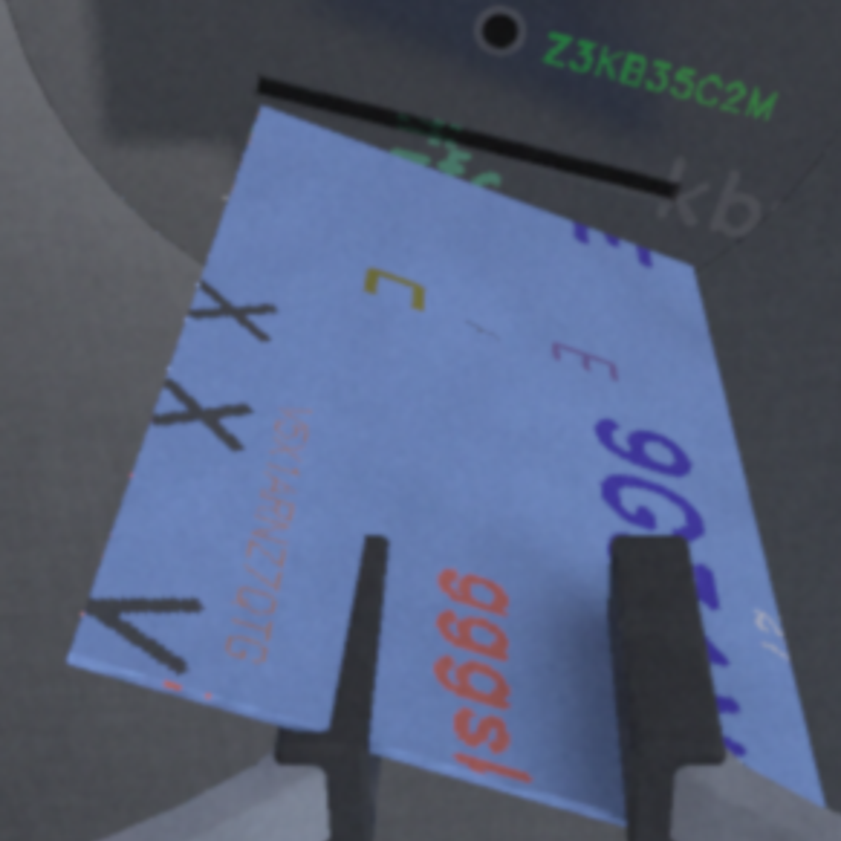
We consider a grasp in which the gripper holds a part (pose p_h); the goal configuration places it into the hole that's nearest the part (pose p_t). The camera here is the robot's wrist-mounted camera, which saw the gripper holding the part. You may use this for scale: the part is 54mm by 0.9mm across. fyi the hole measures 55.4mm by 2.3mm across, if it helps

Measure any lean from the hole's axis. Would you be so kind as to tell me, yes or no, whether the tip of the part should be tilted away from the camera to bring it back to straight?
Yes
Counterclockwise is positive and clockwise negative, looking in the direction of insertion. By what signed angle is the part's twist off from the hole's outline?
-7.5°
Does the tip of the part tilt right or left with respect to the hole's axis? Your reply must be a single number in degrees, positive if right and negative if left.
-0.9
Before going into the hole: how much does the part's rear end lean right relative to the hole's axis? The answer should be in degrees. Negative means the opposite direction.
0.9
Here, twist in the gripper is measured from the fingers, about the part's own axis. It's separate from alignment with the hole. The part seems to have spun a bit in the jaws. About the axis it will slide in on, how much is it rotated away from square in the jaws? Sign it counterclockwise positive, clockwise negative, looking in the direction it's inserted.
-22.8°
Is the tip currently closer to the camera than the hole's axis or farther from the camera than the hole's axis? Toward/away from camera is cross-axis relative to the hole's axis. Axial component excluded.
closer
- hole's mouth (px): (468, 141)
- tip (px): (482, 191)
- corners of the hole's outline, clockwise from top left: (259, 78), (676, 185), (670, 201), (255, 95)
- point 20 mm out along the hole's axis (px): (464, 207)
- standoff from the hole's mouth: 19.0 mm
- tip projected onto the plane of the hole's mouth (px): (484, 129)
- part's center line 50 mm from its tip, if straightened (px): (470, 433)
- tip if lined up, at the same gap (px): (464, 203)
